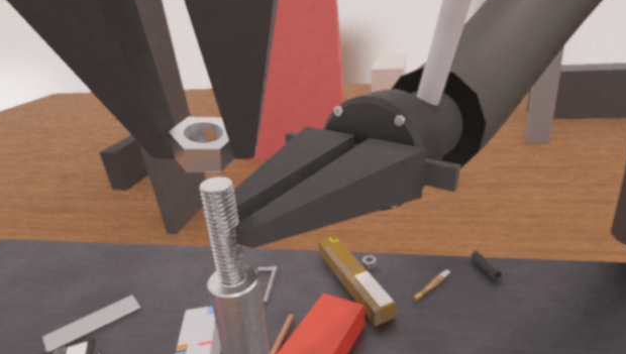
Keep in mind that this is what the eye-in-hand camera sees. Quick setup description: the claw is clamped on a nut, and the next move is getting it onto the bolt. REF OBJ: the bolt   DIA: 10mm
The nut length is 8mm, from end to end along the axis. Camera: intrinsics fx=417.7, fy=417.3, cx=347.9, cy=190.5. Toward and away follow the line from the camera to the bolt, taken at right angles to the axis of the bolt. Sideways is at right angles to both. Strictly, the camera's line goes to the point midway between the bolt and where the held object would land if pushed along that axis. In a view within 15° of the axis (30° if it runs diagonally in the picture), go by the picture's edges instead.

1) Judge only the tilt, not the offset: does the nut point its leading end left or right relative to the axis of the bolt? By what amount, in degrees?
Left, 5 degrees
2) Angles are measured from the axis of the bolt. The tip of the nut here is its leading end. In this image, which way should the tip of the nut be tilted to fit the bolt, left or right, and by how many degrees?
Right, 5 degrees
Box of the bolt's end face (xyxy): [199, 176, 232, 191]
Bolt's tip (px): (216, 183)
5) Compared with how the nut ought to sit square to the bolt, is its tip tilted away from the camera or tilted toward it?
Away from the camera
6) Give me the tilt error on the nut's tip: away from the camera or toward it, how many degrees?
Away from the camera, 14°
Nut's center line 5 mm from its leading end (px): (204, 142)
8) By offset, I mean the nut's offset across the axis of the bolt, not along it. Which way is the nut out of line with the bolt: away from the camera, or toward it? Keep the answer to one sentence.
It is out of line away from the camera.
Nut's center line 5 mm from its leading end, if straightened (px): (202, 140)
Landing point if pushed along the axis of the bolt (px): (210, 183)
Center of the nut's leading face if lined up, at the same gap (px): (211, 157)
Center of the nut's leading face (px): (205, 156)
